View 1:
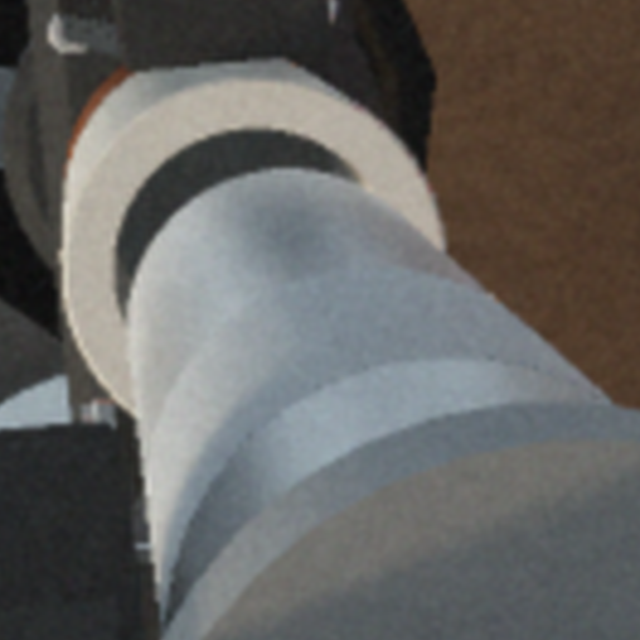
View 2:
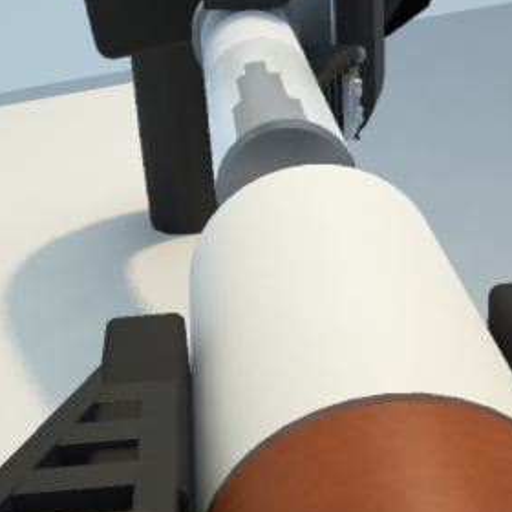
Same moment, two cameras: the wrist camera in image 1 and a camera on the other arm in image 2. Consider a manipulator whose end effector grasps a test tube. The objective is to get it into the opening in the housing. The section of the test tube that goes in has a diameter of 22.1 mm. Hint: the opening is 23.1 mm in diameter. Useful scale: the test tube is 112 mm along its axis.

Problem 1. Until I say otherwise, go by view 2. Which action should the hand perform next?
It's lined up and straight, so guide it straight in.
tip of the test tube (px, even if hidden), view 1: x=286, y=325
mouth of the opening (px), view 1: x=254, y=268
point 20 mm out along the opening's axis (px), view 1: x=271, y=302
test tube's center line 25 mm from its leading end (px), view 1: x=317, y=385
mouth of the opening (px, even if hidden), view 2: x=313, y=280
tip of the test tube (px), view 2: x=287, y=189
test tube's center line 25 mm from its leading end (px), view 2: x=273, y=138
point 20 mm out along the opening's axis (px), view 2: x=296, y=219
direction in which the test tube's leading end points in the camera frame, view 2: [0.02, 0.40, -0.92]
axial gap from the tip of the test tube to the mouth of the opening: 32.4 mm
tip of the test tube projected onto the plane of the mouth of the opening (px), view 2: x=312, y=281
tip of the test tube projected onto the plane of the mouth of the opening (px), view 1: x=255, y=267
